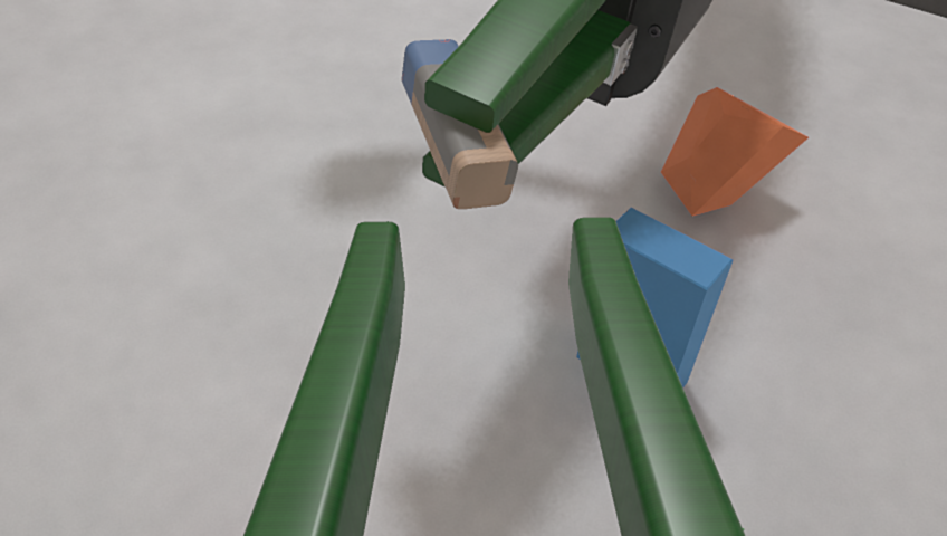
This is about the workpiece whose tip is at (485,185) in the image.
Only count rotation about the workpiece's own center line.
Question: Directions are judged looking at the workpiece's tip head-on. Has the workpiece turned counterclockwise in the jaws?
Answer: no
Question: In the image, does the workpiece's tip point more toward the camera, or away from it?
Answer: toward
